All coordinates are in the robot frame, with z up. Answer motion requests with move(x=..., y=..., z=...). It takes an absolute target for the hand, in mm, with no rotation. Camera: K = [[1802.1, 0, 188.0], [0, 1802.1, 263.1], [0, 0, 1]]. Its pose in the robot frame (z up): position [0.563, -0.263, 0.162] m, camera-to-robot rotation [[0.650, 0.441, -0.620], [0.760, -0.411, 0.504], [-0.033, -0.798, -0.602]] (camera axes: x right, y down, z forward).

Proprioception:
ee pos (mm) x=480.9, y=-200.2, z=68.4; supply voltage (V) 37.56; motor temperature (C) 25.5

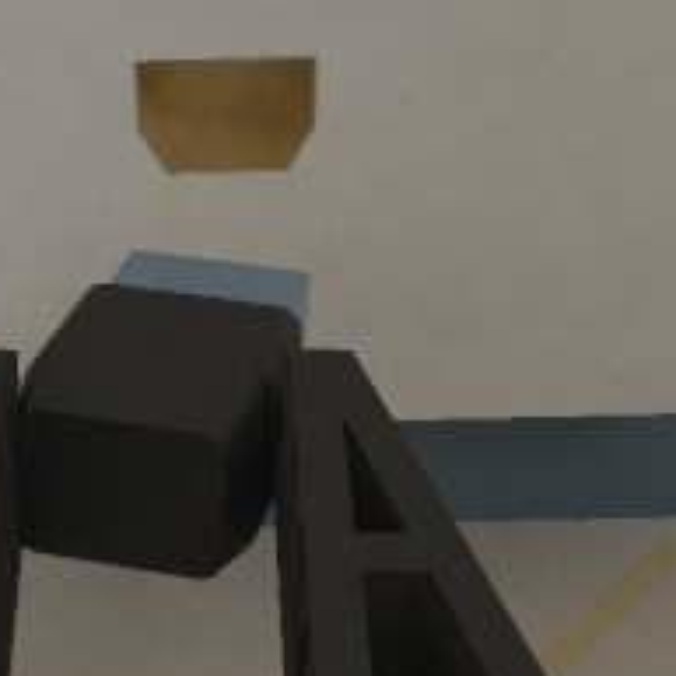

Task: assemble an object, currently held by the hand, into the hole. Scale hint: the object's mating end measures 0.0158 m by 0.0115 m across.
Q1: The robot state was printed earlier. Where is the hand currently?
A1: x=480.9, y=-200.2, z=68.4
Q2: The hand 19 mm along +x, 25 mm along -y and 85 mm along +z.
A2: move(x=499.9, y=-225.2, z=153.4)
